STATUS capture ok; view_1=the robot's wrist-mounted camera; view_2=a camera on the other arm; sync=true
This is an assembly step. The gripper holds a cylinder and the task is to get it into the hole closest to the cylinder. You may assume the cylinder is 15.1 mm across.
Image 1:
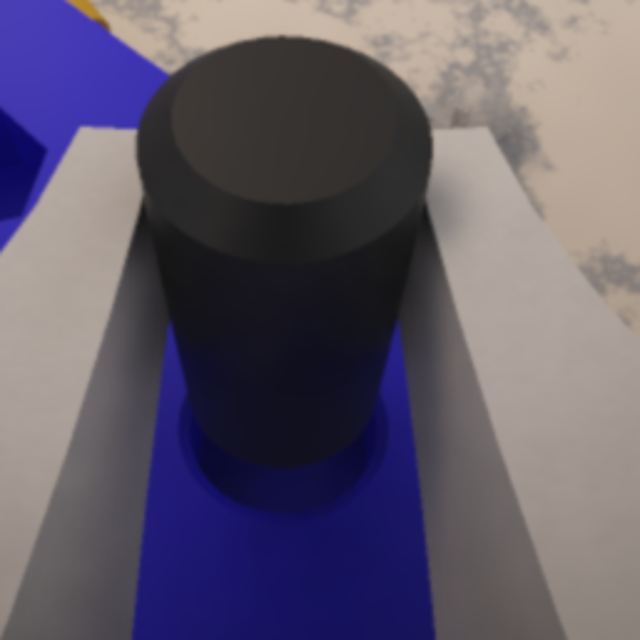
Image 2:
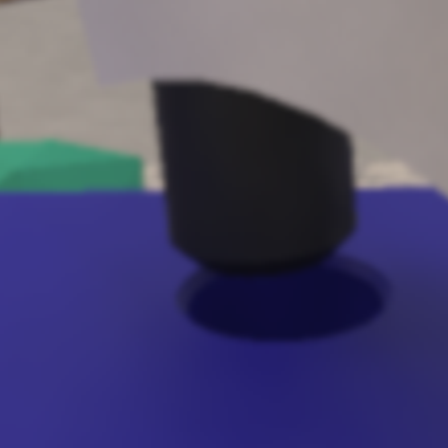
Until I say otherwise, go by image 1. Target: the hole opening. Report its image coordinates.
(283, 427)
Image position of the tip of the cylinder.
(282, 392)
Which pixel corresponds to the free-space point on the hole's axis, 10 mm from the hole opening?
(283, 395)
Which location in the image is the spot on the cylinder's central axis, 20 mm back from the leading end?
(283, 282)
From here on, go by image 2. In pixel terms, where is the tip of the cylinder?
(265, 253)
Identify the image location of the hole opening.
(284, 292)
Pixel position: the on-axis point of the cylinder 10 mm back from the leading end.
(254, 131)
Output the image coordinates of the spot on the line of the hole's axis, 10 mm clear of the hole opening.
(280, 174)
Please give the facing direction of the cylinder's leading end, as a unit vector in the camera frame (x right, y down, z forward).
[0.07, 0.92, 0.39]
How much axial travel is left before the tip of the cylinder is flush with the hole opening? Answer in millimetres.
2.6 mm
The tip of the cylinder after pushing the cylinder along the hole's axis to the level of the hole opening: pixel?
(266, 282)
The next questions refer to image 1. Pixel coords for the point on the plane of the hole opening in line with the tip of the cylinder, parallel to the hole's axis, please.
(282, 401)
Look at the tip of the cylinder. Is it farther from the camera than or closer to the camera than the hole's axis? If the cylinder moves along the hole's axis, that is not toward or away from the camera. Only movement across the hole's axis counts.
farther
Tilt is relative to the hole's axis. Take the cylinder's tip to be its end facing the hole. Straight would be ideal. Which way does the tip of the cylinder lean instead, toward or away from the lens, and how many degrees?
Toward the lens, 5°
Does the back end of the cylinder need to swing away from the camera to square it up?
No
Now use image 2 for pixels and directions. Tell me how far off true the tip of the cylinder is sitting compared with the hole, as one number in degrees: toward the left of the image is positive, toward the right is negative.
-3°
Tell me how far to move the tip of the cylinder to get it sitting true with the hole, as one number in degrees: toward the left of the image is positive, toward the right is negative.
3°
